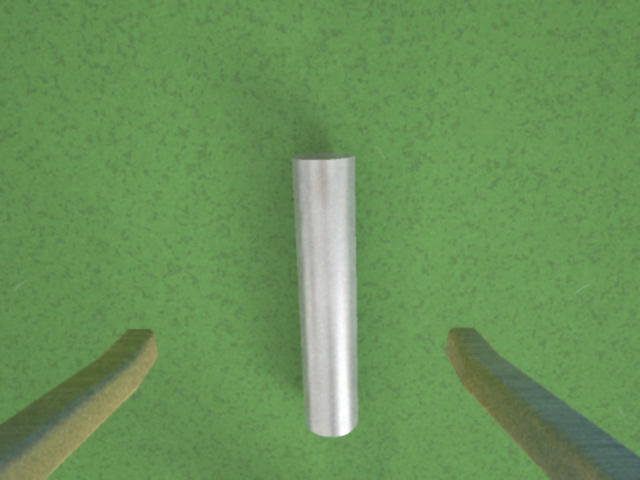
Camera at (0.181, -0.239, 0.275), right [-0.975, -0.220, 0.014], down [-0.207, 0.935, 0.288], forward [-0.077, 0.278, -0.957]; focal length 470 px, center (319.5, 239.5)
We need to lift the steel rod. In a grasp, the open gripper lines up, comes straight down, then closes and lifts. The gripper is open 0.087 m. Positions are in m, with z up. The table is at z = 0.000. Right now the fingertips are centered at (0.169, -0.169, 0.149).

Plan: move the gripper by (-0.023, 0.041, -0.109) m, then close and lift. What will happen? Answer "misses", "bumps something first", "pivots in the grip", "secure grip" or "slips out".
misses
